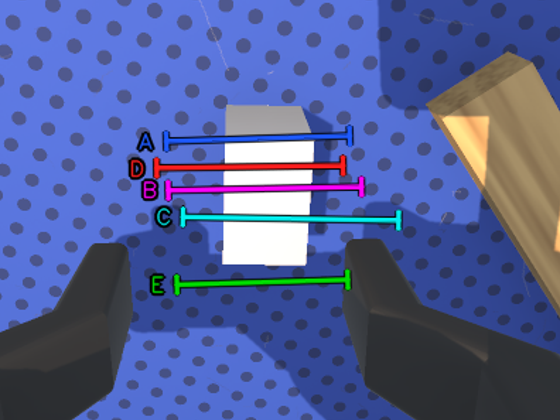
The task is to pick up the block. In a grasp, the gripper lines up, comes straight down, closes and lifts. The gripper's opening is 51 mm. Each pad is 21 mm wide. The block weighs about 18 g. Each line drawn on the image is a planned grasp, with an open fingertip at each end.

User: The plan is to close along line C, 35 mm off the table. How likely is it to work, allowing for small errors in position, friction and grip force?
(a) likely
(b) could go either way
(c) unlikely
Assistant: c
